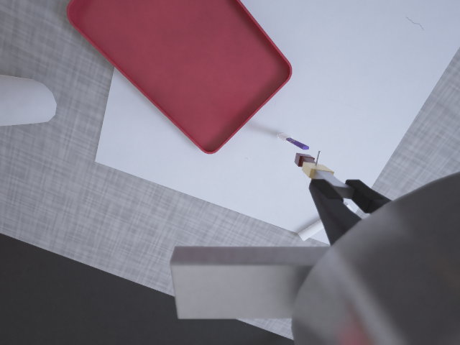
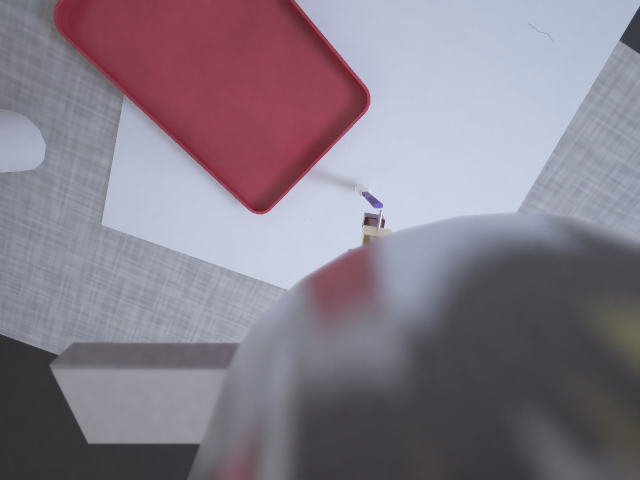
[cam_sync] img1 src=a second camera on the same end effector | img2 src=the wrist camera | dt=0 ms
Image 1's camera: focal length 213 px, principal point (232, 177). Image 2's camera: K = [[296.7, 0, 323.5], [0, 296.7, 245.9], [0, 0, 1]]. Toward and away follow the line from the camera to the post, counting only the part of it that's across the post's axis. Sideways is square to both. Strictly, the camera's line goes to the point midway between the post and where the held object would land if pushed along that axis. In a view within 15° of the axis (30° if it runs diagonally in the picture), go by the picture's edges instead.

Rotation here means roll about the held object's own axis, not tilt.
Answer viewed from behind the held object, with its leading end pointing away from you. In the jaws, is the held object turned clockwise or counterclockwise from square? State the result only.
Clockwise

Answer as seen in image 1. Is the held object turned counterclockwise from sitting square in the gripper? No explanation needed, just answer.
No

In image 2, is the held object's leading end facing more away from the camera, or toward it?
Away
